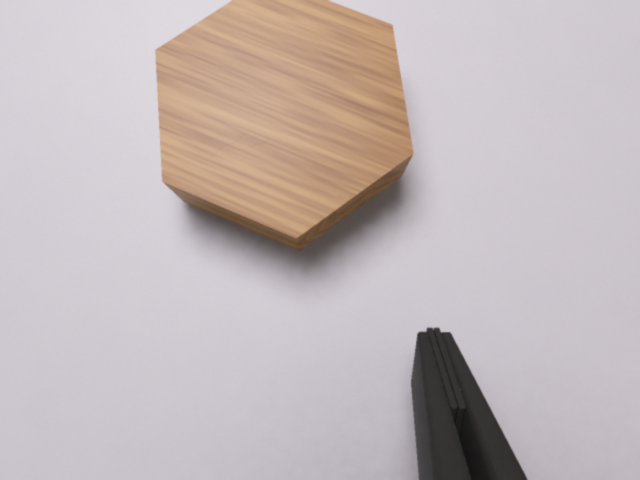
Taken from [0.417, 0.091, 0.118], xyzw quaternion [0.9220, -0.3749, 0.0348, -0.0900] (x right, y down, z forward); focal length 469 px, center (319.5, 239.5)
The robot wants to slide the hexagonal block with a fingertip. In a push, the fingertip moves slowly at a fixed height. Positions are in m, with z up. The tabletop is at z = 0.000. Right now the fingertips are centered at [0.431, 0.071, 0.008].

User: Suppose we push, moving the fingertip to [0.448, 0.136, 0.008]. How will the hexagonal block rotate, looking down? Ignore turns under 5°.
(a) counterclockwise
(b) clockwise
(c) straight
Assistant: c

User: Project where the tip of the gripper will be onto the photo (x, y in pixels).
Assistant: [287, 112]

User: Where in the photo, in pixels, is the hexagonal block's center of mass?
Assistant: [284, 116]

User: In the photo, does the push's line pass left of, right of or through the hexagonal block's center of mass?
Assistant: Through it
